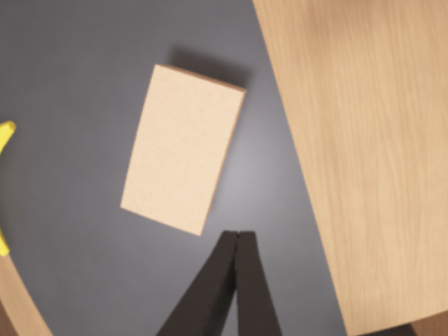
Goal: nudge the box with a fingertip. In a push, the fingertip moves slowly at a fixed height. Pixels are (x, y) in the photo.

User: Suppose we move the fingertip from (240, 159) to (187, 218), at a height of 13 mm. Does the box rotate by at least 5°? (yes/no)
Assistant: yes
